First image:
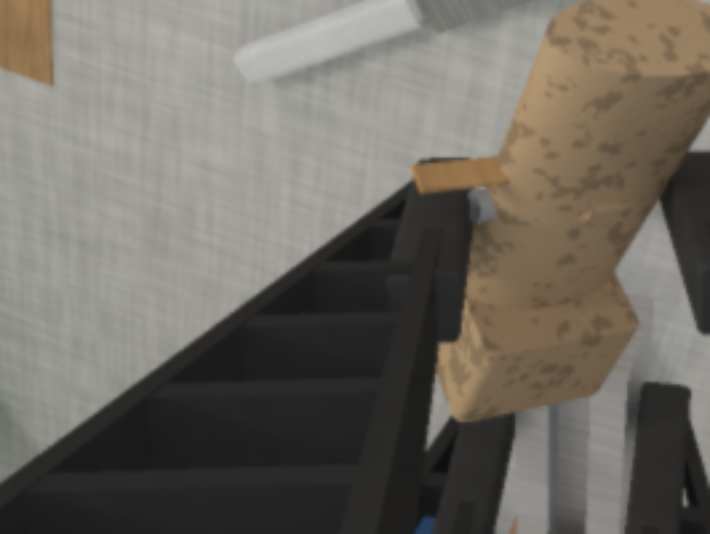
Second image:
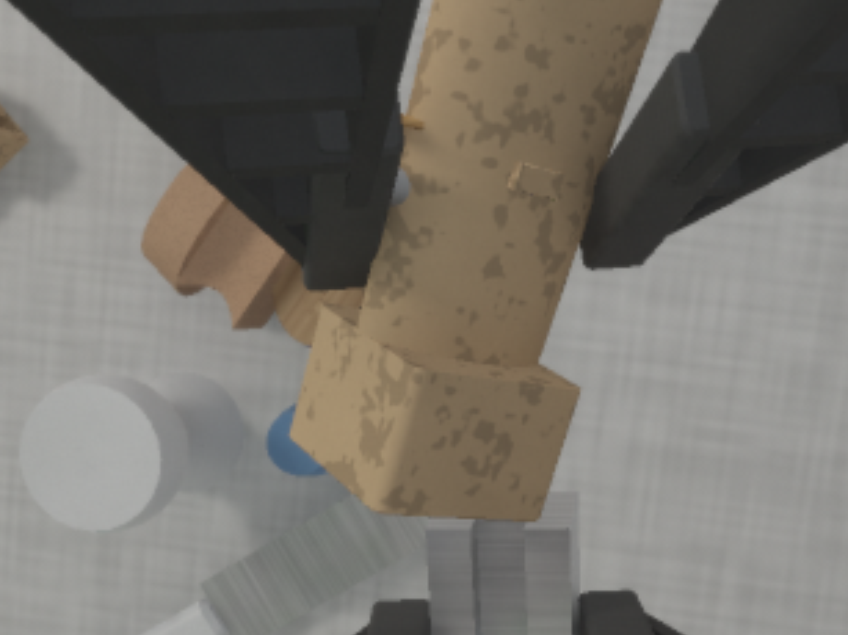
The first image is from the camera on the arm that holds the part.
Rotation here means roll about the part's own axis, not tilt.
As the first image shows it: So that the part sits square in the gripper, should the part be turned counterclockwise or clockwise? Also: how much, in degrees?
22° clockwise

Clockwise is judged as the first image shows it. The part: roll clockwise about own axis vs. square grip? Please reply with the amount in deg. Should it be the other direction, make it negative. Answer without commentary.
-22

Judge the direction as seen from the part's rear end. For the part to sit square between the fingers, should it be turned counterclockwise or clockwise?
Clockwise

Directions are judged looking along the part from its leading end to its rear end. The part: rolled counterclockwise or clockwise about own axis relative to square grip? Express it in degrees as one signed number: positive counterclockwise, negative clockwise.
-22
